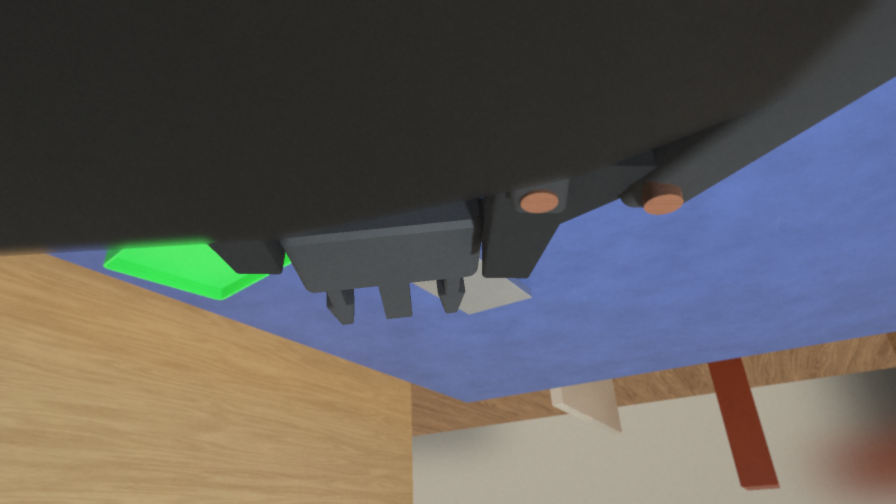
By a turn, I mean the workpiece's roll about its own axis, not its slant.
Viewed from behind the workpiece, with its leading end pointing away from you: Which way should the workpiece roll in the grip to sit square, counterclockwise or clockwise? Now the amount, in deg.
8° clockwise
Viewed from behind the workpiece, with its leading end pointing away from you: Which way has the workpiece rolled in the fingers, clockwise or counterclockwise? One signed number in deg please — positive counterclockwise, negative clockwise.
8
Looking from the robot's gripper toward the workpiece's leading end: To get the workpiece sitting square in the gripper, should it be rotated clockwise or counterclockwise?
clockwise
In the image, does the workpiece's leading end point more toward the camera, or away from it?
away
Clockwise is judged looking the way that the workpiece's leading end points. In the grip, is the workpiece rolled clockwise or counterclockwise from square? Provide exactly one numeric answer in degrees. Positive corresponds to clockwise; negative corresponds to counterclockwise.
-8
